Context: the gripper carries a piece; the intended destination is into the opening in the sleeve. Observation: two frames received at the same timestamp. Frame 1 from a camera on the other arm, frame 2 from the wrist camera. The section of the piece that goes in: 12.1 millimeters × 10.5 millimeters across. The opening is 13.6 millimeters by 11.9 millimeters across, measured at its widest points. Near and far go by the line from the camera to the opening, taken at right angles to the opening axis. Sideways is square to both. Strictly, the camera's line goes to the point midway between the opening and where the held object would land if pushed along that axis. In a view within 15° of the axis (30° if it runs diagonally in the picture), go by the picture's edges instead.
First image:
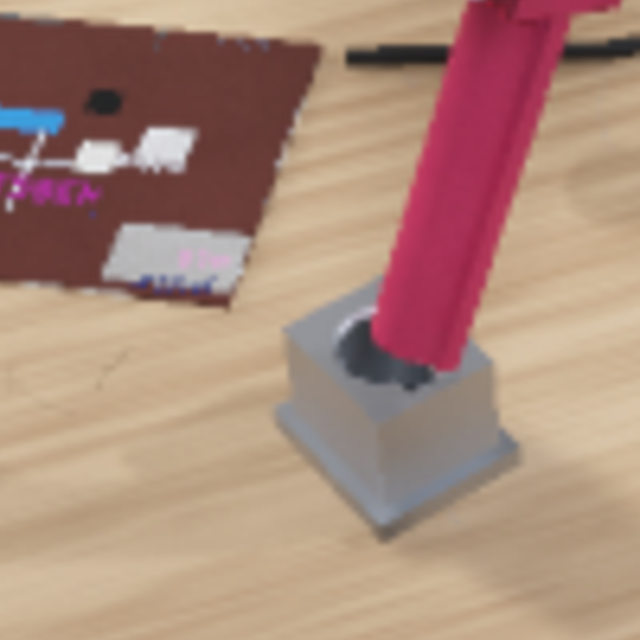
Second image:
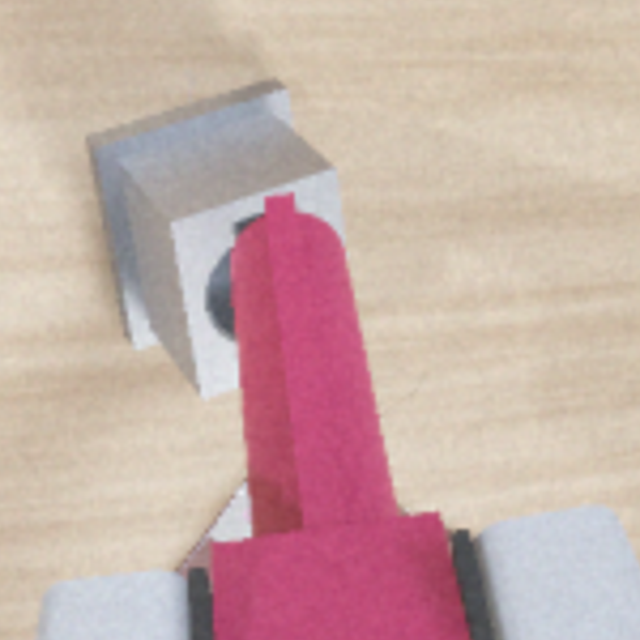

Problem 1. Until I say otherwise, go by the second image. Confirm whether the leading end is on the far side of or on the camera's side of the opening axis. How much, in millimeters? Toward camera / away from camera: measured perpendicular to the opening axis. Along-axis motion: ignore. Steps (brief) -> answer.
The second image: leading end at (288, 260), opening at (268, 286)
The first image: leading end at (413, 337), opening at (387, 344)
Let g be the gap along the axis, d the offset away from the second image's camera, and s the offset to the right in the second image
s ≈ 3.0 mm
In the second image it looks -0.6 mm out along the axis: 0.6 g + 0.8 d - 0.01 s = -0.6
In the first image it looks 3.0 mm across the axis (right is positive): -0.86 d - 0.5 s = 3.0
Solving: g = 6.0 mm, d = -5.2 mm
=> 5.2 mm to the camera's side
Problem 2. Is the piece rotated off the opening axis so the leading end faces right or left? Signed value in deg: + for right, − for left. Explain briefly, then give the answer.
Leading end at (288, 260)
30 mm back along its center line: (316, 458)
If it were straight, that would be at (451, 430)
The difference has a component of 117.3 px left
At about 13.37 px/mm, that's 117.3 / 13.37 = 8.8 mm
Its tail end leans asin(8.8 / 30) = 17° that way, so its leading end points right
=> 17
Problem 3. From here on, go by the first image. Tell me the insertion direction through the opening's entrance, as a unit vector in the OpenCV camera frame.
[0.02, 0.67, 0.74]
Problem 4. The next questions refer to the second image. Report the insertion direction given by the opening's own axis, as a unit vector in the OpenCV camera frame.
[-0.35, -0.31, 0.88]
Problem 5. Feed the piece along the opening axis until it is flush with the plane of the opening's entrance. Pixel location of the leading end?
(261, 232)
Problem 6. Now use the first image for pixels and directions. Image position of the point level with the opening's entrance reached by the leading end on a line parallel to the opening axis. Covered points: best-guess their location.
(416, 373)
